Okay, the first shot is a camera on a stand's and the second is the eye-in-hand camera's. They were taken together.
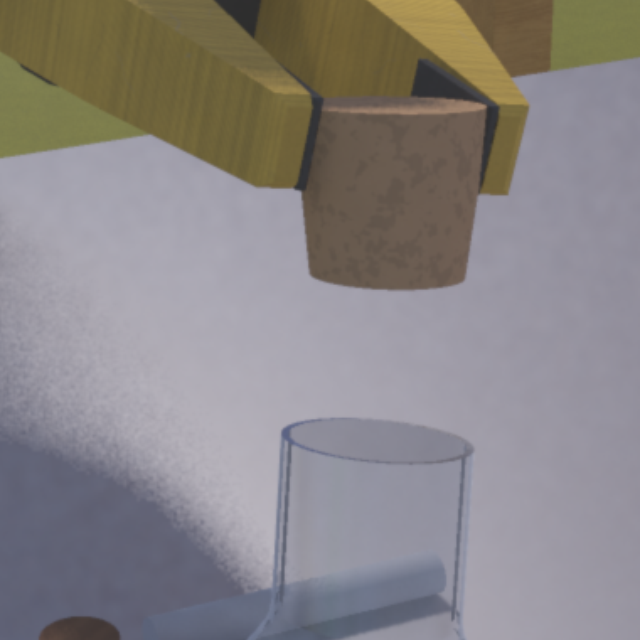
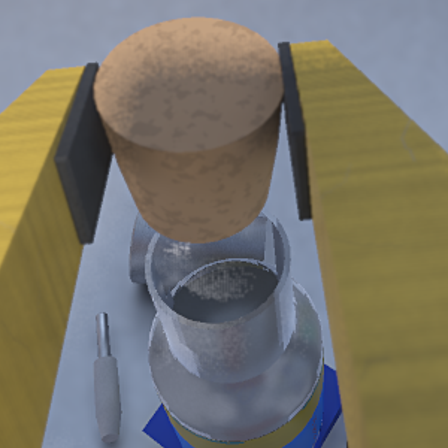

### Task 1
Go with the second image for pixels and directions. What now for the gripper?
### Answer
Tilt the held item's tail end 3 degrees left, pivoting on its leading end. Then guide it straight in.
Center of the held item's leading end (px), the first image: [386, 274]
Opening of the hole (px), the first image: [376, 439]
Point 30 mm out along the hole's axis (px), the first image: [387, 256]
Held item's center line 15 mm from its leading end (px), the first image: [388, 182]
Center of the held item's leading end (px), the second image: [202, 184]
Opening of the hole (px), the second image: [217, 257]
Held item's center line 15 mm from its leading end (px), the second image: [196, 130]
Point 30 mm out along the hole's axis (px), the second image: [200, 174]
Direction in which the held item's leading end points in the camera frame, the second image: [0.00, 0.73, 0.69]
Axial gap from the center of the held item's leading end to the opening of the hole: 27 mm
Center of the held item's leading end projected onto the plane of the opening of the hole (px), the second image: [217, 257]
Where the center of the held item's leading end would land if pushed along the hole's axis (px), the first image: [376, 439]
